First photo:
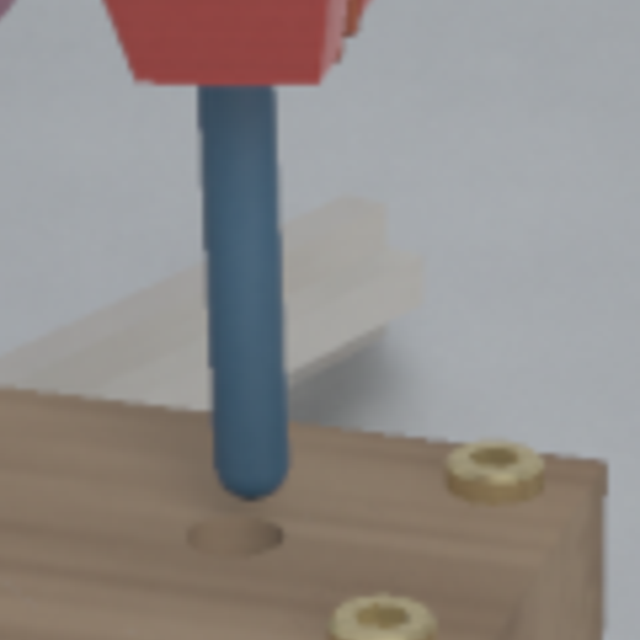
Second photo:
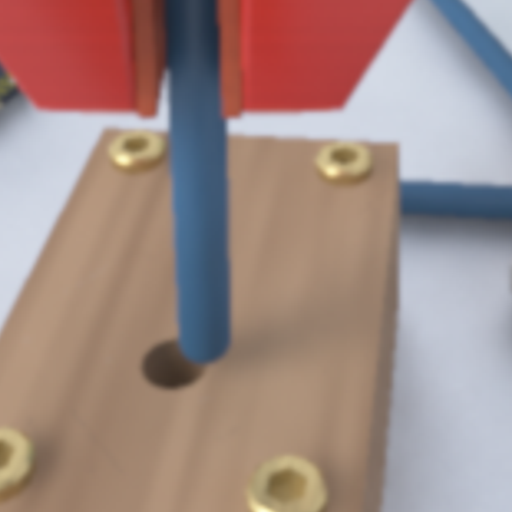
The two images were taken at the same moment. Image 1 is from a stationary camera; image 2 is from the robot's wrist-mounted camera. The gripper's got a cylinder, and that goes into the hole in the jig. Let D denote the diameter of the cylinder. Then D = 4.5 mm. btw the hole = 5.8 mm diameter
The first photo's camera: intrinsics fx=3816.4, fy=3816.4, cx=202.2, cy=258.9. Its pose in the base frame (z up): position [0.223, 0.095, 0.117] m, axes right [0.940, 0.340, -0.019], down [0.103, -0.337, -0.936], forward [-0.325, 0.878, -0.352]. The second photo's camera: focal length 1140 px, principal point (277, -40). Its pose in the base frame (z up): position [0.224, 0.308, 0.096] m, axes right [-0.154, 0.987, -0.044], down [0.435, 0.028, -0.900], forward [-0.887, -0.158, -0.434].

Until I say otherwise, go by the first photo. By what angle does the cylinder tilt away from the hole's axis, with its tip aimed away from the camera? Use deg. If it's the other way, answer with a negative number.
-2.9

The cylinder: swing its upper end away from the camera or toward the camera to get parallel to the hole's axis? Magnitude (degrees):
2.9° toward

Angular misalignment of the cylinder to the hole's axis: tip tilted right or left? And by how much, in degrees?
1.4° right

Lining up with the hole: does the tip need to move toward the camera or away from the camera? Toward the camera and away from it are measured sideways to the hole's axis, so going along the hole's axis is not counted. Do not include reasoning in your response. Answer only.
toward

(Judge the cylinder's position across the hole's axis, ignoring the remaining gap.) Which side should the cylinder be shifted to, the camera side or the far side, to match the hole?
The camera side, 2.6 mm.
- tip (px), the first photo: (253, 497)
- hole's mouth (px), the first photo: (234, 536)
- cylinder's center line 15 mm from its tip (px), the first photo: (243, 254)
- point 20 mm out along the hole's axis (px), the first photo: (229, 213)
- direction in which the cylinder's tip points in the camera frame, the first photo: [0.04, 0.95, 0.30]
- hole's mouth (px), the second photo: (174, 363)
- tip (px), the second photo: (205, 356)
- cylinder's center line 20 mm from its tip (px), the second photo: (199, 155)
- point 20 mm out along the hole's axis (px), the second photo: (153, 171)
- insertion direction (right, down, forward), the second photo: [0.04, 0.90, 0.43]
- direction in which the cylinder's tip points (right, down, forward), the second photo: [0.00, 0.91, 0.40]
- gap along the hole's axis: 1.3 mm
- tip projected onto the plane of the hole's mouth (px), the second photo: (206, 367)
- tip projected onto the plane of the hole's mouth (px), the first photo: (253, 517)

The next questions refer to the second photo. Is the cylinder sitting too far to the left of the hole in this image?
No

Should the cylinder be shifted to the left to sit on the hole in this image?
Yes
